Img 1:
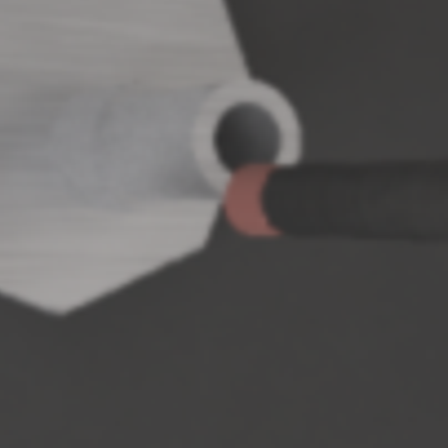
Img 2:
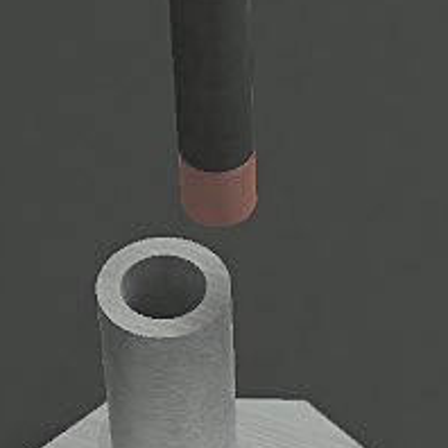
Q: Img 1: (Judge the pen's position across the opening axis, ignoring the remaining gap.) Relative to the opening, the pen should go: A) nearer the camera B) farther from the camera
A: B
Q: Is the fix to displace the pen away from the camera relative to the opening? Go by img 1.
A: Yes
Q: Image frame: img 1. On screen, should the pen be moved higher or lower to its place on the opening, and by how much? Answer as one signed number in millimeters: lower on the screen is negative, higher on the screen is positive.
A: +9.1 mm
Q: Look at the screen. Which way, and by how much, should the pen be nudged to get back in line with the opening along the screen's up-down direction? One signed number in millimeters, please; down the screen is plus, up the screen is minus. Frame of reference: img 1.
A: -9.1 mm
